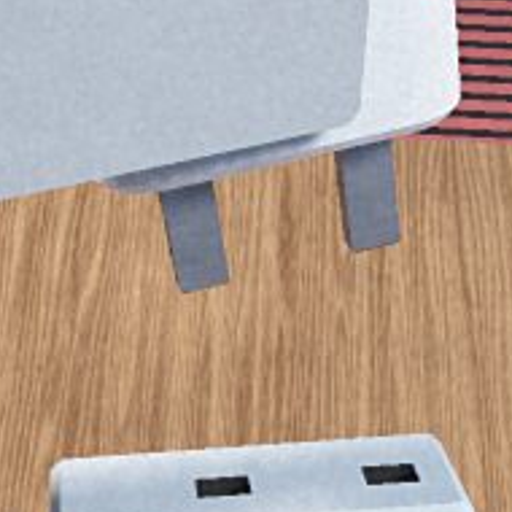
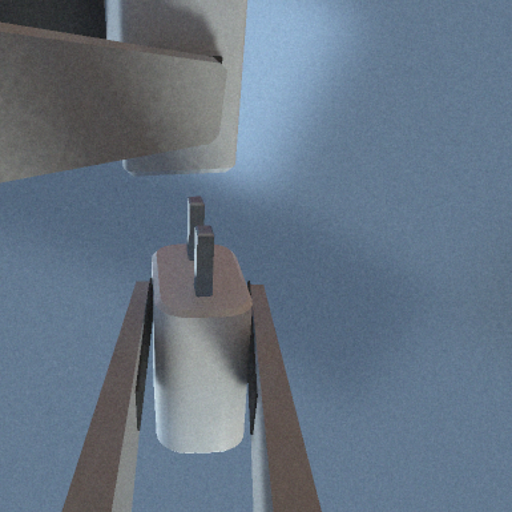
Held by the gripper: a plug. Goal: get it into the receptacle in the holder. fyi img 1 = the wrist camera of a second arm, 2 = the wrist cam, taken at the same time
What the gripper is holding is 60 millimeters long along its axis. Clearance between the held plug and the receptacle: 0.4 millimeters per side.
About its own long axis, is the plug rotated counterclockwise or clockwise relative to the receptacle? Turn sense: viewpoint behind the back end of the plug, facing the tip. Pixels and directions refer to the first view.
Counterclockwise
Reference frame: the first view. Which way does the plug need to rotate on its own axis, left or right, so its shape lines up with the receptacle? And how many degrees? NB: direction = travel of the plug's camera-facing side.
5° left
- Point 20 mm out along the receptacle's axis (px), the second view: [155, 195]
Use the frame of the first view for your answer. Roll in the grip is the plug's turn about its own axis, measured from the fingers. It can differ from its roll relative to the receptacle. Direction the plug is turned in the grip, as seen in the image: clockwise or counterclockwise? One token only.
clockwise
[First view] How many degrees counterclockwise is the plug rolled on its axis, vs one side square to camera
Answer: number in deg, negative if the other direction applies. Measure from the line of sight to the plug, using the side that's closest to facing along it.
+10
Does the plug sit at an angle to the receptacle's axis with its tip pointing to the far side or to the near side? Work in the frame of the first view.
Far side
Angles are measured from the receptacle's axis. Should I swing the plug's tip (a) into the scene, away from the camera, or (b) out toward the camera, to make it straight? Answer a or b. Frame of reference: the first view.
b
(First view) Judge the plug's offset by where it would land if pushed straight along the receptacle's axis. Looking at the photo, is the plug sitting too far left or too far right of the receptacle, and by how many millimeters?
Too far left, 2.7 mm
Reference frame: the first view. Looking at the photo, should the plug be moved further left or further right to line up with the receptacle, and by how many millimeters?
Further right, 2.7 mm
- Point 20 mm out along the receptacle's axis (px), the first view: [309, 338]
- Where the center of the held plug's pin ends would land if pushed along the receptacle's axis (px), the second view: [204, 114]
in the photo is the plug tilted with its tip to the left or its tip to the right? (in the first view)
right
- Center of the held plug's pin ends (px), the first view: [288, 264]
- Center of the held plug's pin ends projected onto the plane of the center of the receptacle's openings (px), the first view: [287, 439]
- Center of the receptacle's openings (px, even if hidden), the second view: [155, 114]
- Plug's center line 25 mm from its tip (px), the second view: [198, 302]
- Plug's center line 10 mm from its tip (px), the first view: [277, 187]
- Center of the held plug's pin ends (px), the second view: [200, 213]
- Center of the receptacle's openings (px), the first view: [307, 480]
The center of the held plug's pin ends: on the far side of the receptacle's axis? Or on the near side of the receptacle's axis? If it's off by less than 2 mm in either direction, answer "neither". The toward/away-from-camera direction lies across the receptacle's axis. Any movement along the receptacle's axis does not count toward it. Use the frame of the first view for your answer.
Far side
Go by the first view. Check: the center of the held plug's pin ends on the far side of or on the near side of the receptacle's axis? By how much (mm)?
10.7 mm to the far side
